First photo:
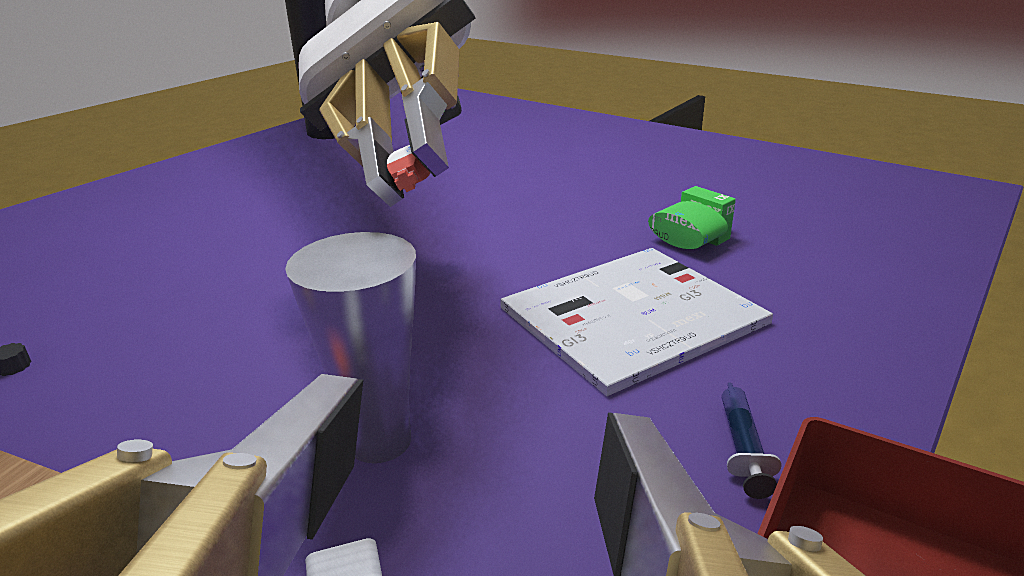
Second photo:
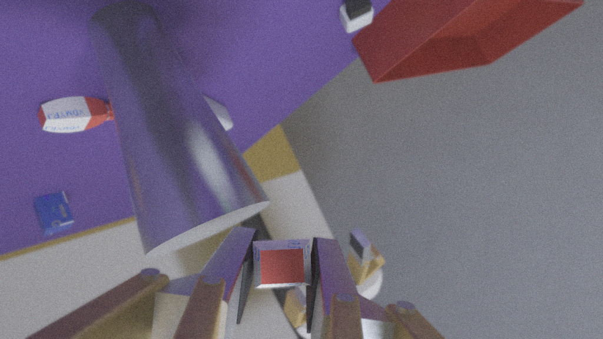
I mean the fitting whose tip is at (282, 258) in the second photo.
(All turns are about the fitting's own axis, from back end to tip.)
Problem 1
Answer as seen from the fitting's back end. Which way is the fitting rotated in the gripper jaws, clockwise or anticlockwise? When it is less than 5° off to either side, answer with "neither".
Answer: Anticlockwise
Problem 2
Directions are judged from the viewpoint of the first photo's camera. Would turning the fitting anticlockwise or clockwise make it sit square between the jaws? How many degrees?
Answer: Anticlockwise, 10.0°
